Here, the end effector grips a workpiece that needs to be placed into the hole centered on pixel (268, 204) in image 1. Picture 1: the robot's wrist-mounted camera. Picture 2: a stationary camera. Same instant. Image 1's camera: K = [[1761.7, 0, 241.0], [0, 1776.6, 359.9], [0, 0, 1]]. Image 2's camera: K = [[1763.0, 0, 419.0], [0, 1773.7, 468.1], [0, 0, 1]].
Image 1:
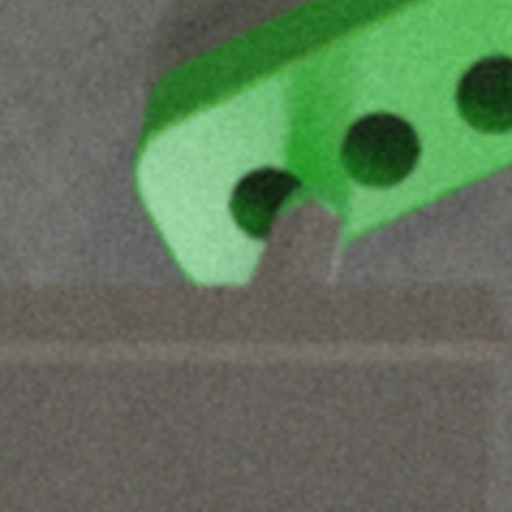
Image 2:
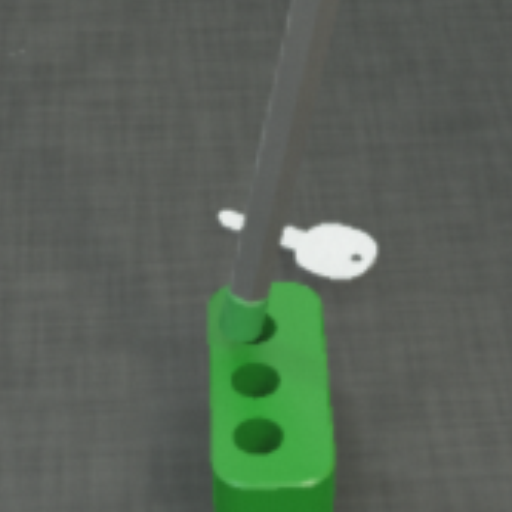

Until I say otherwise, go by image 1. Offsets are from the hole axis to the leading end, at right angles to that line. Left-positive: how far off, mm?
-7 mm

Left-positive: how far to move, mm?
7 mm

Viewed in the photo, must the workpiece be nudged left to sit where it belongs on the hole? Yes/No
Yes

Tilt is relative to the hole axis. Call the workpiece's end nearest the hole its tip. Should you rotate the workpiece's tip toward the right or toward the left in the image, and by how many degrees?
Toward the left, 5°

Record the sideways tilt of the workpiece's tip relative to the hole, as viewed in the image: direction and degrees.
Right, 5°

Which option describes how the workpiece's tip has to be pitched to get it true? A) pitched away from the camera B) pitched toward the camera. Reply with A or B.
B

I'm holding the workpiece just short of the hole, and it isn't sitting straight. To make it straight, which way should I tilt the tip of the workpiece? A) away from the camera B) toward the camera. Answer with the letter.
B
